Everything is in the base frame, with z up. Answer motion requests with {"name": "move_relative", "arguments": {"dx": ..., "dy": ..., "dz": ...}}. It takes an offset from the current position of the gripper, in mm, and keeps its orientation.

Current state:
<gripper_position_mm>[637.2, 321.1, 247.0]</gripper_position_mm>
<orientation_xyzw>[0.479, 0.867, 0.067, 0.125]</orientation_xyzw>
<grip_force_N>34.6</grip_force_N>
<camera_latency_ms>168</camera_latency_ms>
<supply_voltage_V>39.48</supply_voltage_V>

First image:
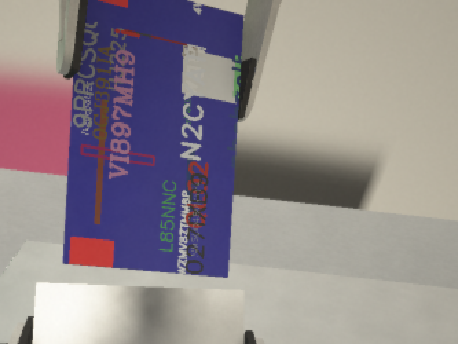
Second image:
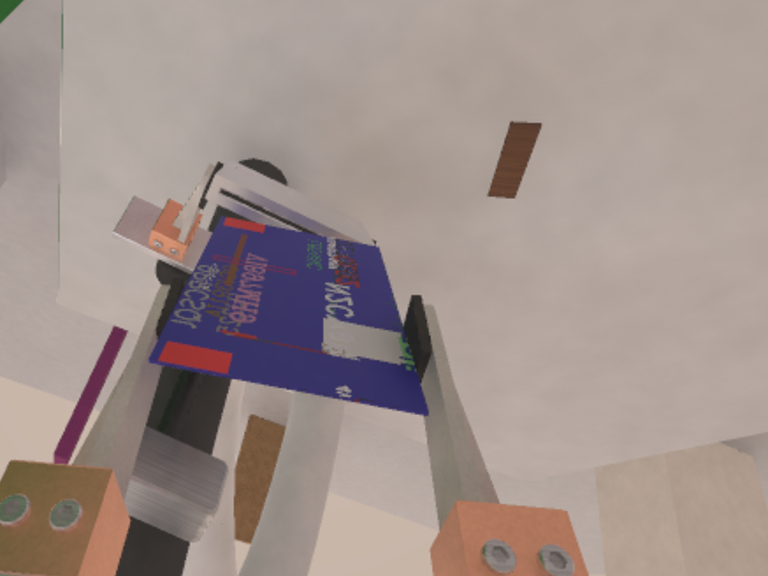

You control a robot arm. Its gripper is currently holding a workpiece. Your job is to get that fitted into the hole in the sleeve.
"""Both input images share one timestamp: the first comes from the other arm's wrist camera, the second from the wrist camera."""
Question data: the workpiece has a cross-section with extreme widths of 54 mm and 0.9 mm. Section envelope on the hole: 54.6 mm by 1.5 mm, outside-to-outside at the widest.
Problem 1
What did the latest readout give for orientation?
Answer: [0.479, 0.867, 0.067, 0.125]
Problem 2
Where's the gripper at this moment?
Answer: [637.2, 321.1, 247.0]
